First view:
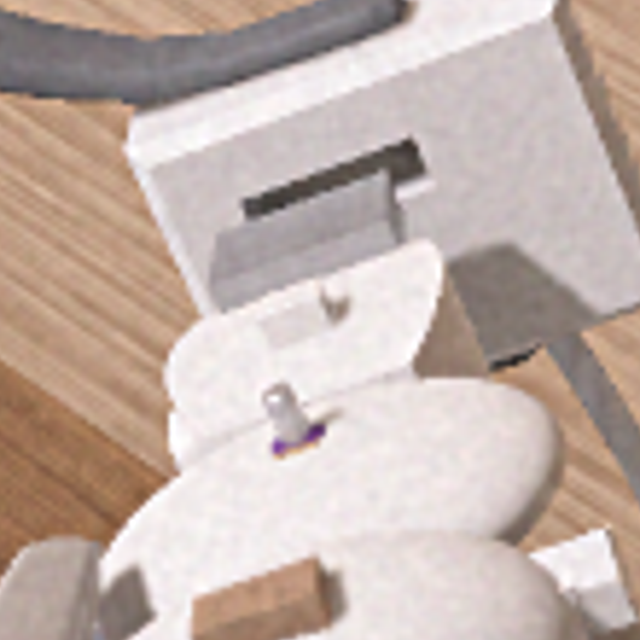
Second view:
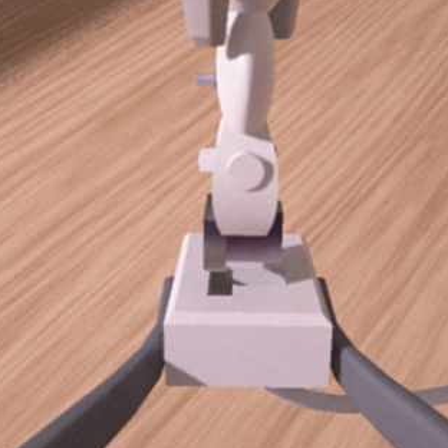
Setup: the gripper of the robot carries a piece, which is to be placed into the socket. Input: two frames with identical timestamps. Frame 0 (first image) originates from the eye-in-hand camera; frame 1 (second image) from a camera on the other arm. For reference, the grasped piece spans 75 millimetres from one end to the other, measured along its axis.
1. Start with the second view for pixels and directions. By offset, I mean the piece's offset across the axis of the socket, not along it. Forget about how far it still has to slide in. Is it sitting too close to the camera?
Yes
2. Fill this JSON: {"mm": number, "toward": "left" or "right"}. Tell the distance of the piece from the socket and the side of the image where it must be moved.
{"mm": 1.1, "toward": "right"}
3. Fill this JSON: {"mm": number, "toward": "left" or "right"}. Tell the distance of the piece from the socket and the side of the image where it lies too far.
{"mm": 1.1, "toward": "left"}
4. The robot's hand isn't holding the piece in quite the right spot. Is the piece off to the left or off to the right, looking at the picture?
It's off to the left.
